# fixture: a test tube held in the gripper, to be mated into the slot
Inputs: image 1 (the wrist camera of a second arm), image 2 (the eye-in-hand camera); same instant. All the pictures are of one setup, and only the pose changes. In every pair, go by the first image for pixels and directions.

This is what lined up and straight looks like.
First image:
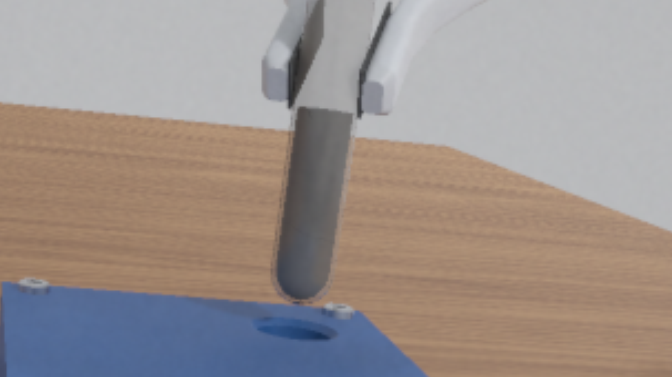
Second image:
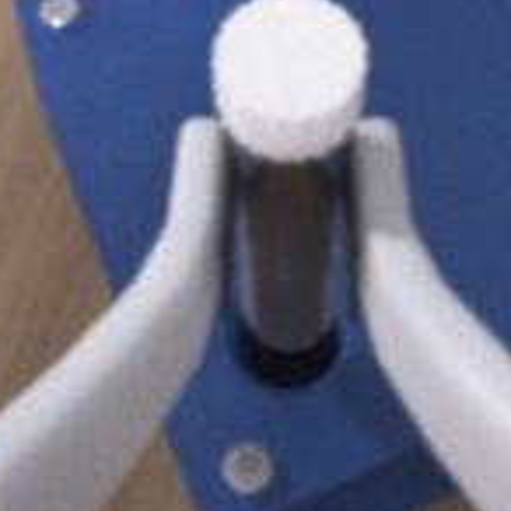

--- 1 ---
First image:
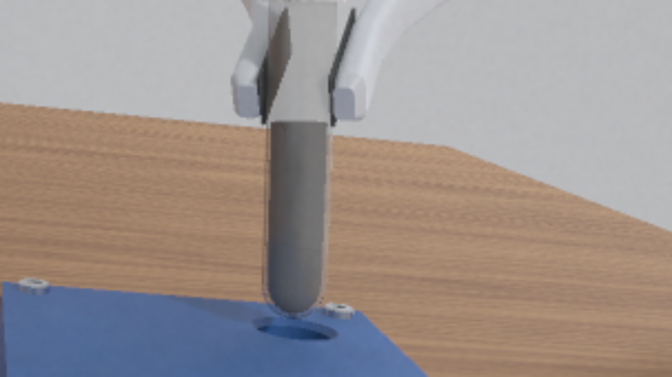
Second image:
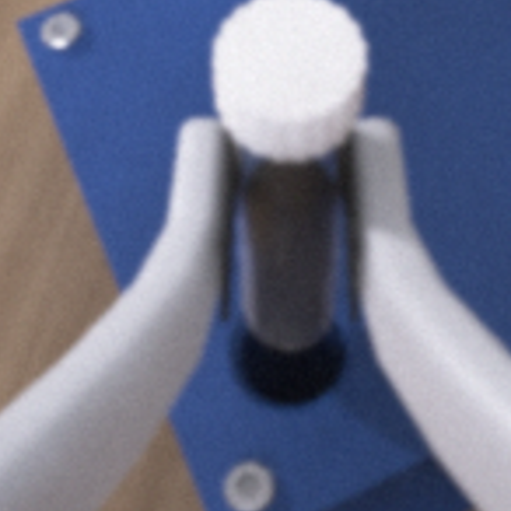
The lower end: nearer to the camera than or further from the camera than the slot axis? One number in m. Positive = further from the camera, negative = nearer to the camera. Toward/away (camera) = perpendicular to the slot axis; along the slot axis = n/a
-0.0025
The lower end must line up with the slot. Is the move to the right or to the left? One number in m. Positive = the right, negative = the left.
0.0005
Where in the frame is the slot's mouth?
(294,328)

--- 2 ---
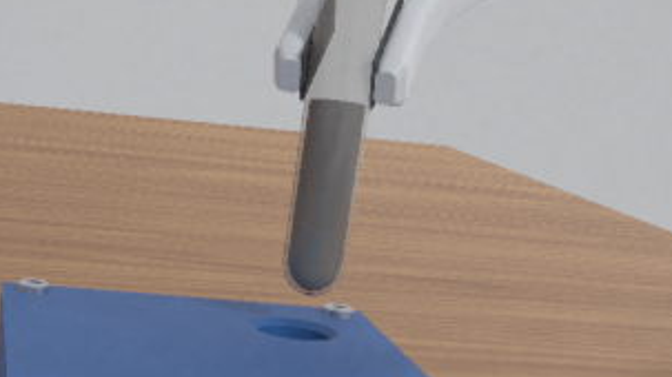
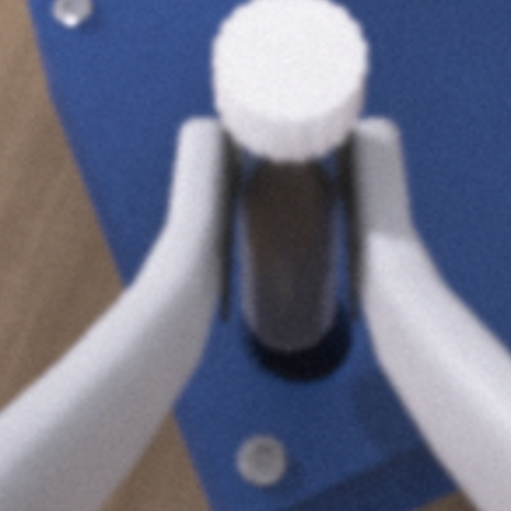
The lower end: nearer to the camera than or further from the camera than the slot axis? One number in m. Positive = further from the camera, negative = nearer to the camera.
0.0011
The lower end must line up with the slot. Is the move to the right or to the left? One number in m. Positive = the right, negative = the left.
-0.0018
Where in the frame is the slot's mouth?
(294,328)
